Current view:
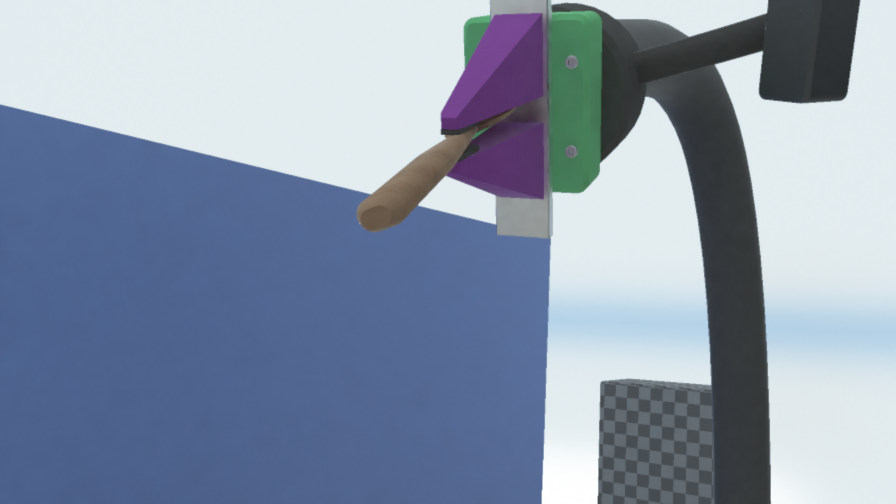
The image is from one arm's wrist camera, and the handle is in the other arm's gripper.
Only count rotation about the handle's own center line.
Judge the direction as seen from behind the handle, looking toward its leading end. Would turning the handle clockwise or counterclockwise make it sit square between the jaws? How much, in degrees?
Counterclockwise, 21 degrees
